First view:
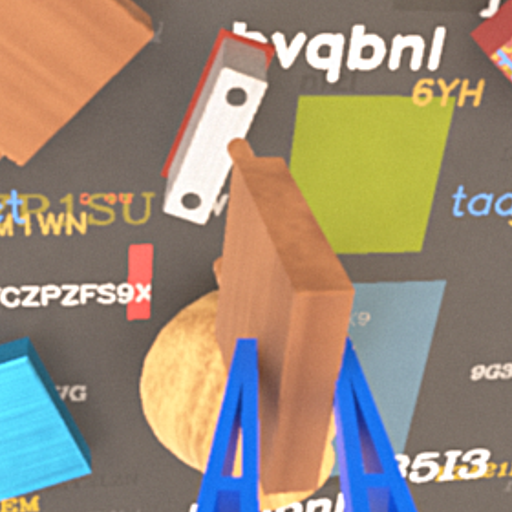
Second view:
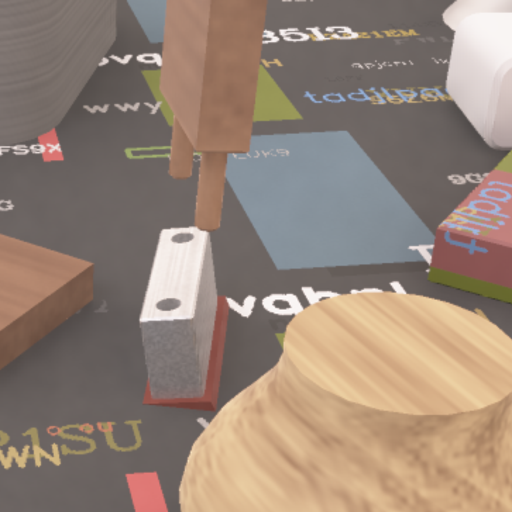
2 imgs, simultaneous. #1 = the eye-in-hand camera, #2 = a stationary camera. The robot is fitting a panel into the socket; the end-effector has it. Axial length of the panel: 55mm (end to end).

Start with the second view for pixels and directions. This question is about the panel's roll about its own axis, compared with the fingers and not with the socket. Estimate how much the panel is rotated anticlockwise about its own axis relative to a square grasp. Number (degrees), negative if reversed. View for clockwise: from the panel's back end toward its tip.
-8
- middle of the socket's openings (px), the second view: [175, 269]
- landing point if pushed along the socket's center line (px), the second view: [201, 274]
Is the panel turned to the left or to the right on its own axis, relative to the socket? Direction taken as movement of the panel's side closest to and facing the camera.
right
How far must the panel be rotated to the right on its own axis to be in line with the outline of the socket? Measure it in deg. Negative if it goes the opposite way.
-15
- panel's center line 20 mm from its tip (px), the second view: [203, 88]
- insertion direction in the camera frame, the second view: [0.19, 0.85, 0.49]
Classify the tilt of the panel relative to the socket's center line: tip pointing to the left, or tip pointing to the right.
left
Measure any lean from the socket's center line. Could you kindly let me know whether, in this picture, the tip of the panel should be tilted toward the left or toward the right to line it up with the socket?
The tip should be tilted toward the right.
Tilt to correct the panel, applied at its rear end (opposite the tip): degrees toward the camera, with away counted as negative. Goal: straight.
4°
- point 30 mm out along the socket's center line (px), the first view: [207, 232]
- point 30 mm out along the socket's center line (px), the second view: [154, 115]
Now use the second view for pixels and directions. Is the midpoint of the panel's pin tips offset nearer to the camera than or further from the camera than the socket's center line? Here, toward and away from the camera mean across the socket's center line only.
nearer
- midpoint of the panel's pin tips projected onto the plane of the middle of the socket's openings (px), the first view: [231, 169]
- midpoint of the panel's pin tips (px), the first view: [229, 206]
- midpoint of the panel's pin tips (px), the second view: [192, 201]
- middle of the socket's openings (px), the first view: [213, 150]
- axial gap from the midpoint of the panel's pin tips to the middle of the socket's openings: 15 mm
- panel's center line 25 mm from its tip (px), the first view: [259, 280]
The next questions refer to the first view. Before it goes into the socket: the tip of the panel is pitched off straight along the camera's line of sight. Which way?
Away from the lens
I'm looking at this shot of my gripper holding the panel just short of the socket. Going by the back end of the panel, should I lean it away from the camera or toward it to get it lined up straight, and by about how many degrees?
Away from the camera, 2°
